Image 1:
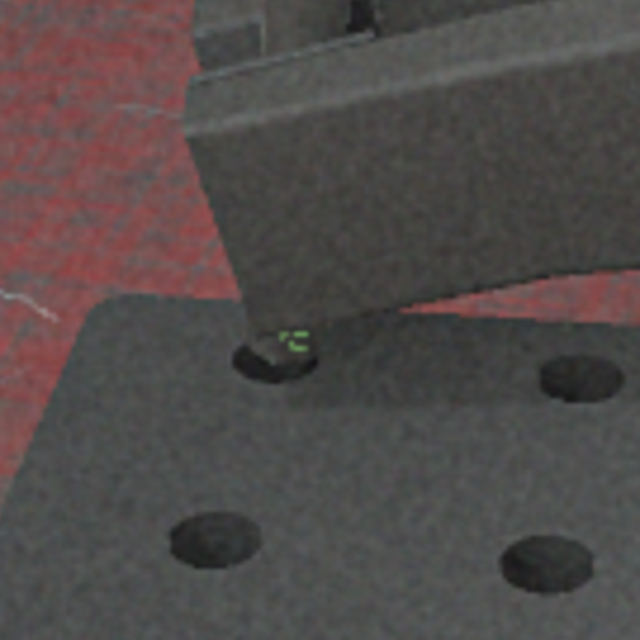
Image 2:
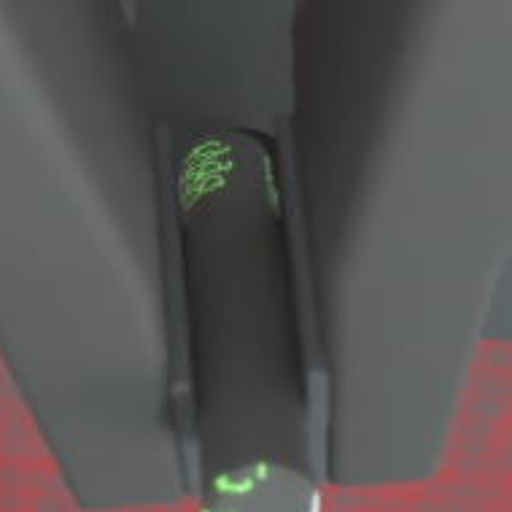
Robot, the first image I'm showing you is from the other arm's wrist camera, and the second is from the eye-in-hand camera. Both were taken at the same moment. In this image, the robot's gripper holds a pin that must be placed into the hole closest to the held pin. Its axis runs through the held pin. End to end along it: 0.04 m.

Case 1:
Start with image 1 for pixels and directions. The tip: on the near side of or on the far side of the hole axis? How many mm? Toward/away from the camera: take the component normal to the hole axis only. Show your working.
Image 1: tip at (285, 347), hole at (275, 358)
Image 2: tip at (224, 164), hole at (240, 167)
Let g be the gap along the axis, d the offset away from image 1's camera, and s the offset to the right in image 1
s ≈ 0.9 mm
In image 1 it looks 1.0 mm out along the axis: 0.84 g + 0.54 d = 1.0
In image 2 it looks -1.2 mm across the axis (right is positive): -1.0 d = -1.2
Solving: g = 0.4 mm, d = 1.2 mm
Answer: Far side, 1.2 mm
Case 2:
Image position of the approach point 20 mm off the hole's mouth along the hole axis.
(266, 165)
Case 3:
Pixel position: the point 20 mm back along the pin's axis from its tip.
(296, 152)
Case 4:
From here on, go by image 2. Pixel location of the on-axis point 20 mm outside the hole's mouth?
(263, 335)
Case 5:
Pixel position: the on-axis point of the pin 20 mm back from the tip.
(241, 314)
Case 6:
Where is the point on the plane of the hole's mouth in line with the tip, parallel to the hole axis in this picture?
(224, 160)
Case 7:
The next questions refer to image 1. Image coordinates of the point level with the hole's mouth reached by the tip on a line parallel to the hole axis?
(285, 350)
